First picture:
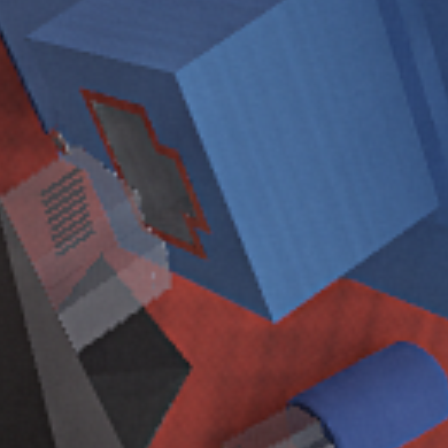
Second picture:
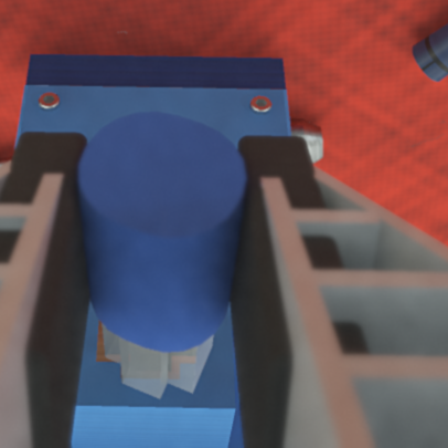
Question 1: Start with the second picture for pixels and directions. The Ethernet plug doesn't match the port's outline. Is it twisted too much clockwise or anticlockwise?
clockwise
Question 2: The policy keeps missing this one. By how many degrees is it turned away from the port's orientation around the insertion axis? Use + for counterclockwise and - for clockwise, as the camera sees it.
-22°
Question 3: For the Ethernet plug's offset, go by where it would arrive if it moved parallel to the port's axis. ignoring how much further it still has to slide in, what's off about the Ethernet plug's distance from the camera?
it's too close
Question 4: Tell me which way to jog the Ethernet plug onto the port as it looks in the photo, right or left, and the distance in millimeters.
Left, 1 millimeter
